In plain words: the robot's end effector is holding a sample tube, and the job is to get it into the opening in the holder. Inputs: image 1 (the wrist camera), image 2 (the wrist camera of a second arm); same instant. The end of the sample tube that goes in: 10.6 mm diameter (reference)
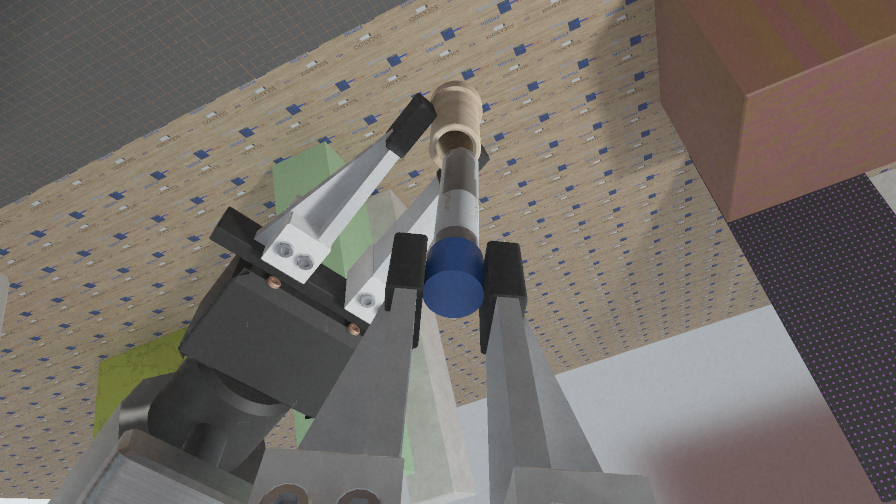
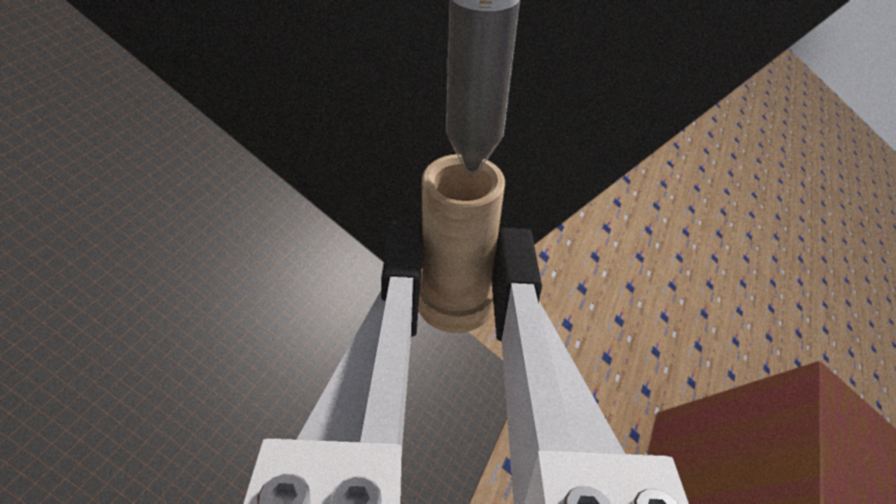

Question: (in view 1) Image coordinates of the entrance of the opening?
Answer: (454, 149)
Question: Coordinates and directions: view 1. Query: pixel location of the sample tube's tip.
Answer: (461, 150)
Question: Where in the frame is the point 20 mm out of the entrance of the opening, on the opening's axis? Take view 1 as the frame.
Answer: (454, 178)
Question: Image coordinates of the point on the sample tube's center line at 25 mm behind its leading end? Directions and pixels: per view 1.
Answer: (458, 190)
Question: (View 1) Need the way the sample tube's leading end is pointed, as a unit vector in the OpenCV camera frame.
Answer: [0.04, -0.57, 0.82]
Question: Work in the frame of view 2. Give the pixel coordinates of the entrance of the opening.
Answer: (463, 178)
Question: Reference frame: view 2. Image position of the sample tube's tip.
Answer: (471, 170)
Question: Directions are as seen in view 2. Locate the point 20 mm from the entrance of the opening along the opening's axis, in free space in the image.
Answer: (469, 85)
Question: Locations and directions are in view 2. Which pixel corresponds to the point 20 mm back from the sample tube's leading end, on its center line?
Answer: (478, 79)
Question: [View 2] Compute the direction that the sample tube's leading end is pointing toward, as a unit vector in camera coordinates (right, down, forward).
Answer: [-0.03, 0.67, 0.75]
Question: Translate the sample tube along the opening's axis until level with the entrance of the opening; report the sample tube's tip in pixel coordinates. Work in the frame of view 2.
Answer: (471, 174)
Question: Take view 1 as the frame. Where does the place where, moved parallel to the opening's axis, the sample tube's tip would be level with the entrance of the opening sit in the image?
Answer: (461, 149)
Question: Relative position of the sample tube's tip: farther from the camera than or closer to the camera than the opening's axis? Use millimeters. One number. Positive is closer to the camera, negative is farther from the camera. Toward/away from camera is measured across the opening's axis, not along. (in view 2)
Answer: -1.3
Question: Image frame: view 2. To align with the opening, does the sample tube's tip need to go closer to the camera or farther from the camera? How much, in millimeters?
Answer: 1.3 mm closer
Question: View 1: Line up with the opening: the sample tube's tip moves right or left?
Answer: Left
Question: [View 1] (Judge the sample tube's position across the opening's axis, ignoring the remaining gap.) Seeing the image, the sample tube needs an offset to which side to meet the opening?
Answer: The left
